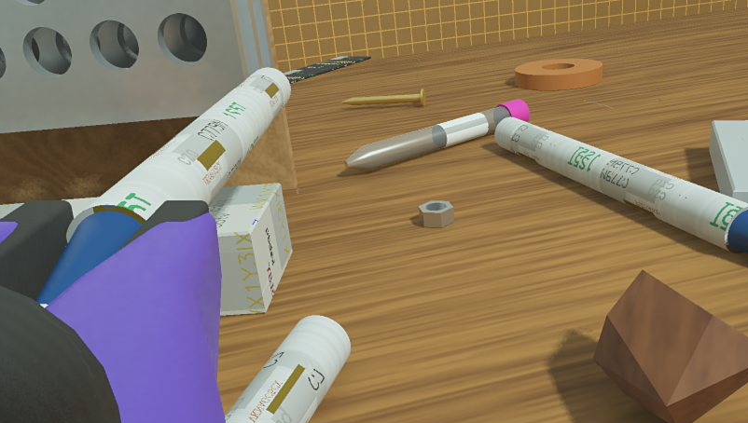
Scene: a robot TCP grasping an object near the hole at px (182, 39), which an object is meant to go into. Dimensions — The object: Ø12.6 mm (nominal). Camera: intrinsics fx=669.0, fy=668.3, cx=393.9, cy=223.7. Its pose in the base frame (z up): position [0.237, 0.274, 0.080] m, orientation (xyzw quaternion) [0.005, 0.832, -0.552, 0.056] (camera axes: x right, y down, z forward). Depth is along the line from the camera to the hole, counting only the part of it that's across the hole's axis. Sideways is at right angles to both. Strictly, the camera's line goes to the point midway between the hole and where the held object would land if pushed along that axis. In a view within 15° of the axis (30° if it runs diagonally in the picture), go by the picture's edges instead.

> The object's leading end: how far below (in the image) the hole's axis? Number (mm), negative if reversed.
24.2

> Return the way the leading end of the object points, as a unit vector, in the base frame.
[0.06, -1.00, -0.02]

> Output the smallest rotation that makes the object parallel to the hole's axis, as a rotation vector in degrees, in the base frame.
[-1, 0, -3]

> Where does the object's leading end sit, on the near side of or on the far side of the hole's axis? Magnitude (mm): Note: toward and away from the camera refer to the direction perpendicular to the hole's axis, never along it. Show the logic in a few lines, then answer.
Leading end at (269, 88), hole at (182, 39)
Gap along the axis ≈ 0.5 mm
Pushed straight in, it lands at (270, 88)
Its miss has a component of 47.7 px to the near side
Scale that way ≈ 3.25 px/mm
Offset = 47.7 / 3.25 = 14.7 mm
Answer: near side, 14.7 mm

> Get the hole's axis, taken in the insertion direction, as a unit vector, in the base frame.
[0.00, -1.00, 0.00]

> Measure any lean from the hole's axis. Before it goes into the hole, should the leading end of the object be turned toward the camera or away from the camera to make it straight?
toward

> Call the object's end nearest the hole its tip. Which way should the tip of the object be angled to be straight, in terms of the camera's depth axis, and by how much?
Toward the camera, 3°
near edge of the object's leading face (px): (285, 80)
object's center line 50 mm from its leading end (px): (231, 128)
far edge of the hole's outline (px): (162, 51)
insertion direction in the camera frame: [0.05, -0.39, 0.92]
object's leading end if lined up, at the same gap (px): (181, 39)
